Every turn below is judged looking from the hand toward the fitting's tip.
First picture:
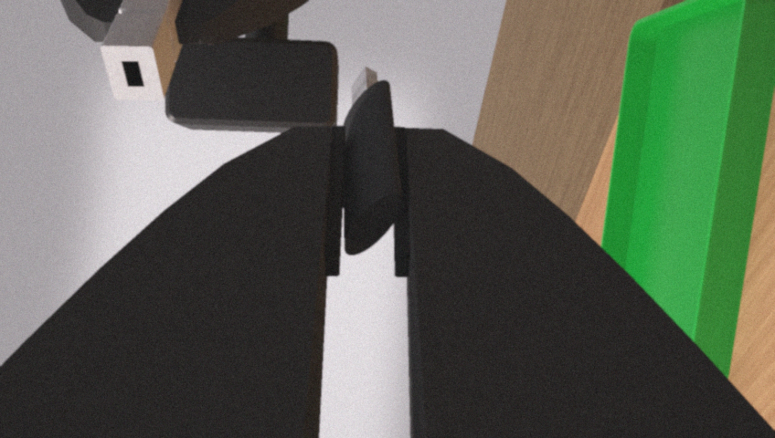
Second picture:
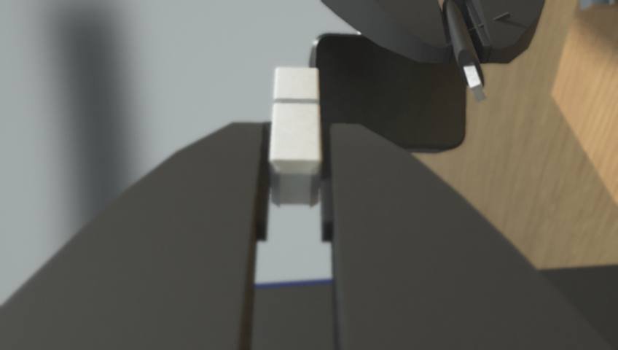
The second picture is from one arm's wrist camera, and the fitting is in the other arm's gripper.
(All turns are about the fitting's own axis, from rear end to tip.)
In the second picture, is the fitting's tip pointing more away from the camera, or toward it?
toward
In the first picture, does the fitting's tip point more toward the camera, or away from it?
away
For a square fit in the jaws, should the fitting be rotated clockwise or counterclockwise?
counterclockwise
